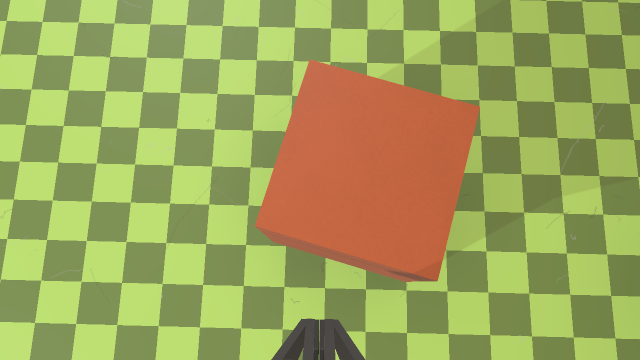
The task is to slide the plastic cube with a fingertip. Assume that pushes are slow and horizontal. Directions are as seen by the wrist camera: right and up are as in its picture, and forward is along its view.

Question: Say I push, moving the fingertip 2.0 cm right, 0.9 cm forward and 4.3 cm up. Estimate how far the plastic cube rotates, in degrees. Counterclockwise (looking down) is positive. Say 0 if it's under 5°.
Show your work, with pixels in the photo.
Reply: The push goes from (319, 326) to (386, 174).
In the photo, it goes mostly up.
The center of mass is at (362, 183). Projected to the push's height, it's at (367, 171).
The push's line passes right of the center of mass.
Pushing up, right of the center of mass, turns it counterclockwise.
Answer: 20
